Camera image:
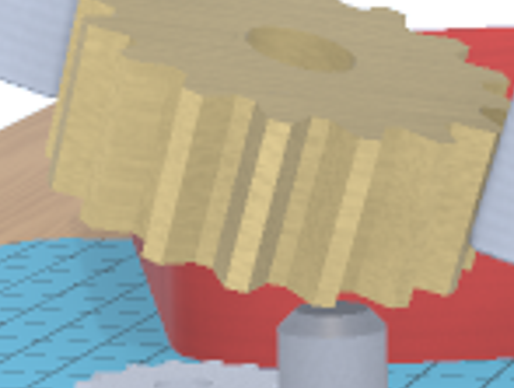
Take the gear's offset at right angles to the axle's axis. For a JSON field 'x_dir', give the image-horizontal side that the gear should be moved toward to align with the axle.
right

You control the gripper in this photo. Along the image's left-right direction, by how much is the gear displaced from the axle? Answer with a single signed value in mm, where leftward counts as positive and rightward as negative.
+8 mm

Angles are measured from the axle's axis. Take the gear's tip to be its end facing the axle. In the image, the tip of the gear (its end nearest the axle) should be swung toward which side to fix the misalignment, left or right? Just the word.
right

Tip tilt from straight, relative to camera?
11° away from the camera.
